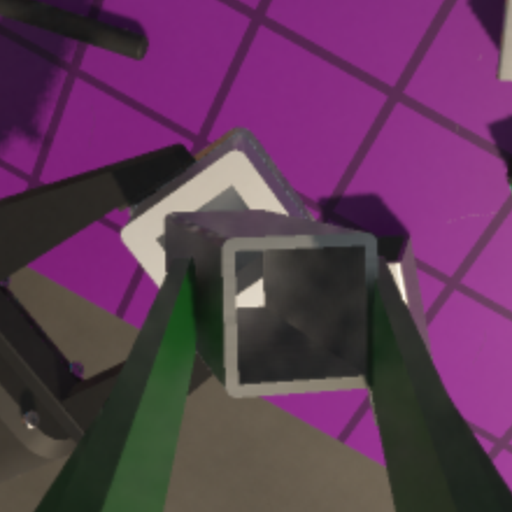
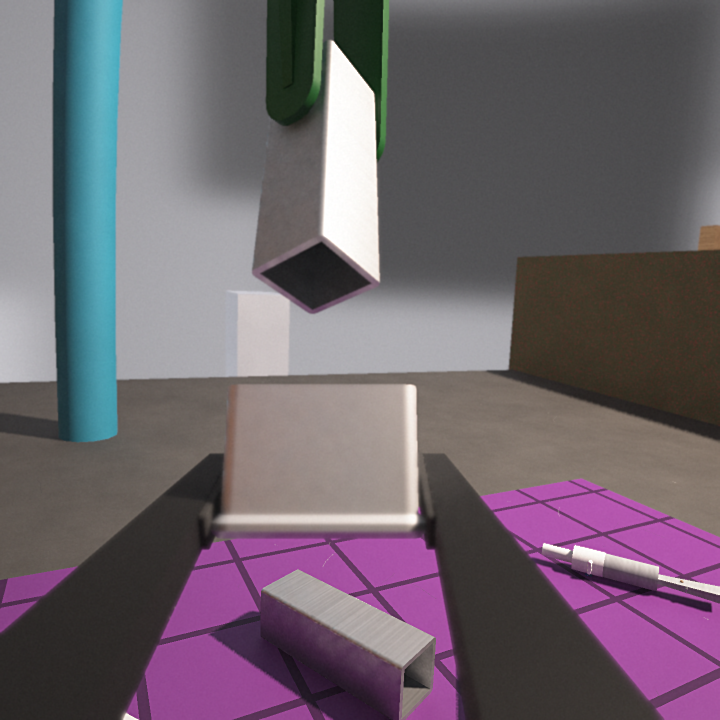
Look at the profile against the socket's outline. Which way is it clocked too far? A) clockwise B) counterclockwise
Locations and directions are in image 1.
A

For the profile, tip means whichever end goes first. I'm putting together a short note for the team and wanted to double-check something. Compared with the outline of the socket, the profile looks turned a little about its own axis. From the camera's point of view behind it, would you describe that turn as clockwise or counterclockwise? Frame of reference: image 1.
Clockwise

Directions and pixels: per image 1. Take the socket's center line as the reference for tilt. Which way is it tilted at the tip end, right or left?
left

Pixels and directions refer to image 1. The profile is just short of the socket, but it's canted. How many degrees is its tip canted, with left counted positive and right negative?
+11°

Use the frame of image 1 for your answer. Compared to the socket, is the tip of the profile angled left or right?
Left.

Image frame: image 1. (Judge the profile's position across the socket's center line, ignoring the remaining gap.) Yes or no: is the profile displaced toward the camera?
Yes

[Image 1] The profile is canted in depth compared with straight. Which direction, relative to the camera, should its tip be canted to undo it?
Toward the camera

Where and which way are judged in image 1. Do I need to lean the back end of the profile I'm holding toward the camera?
No.
